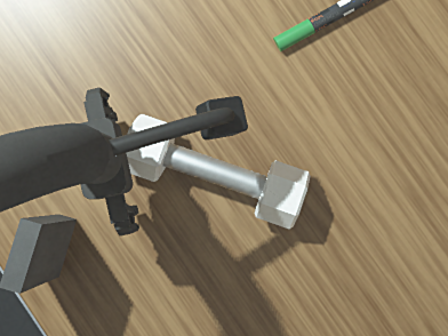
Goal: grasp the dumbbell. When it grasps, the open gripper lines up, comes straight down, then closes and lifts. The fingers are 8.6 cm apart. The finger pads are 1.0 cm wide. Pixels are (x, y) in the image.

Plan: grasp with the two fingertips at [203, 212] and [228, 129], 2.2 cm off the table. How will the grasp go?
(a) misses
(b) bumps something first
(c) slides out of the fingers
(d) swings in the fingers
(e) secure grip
e
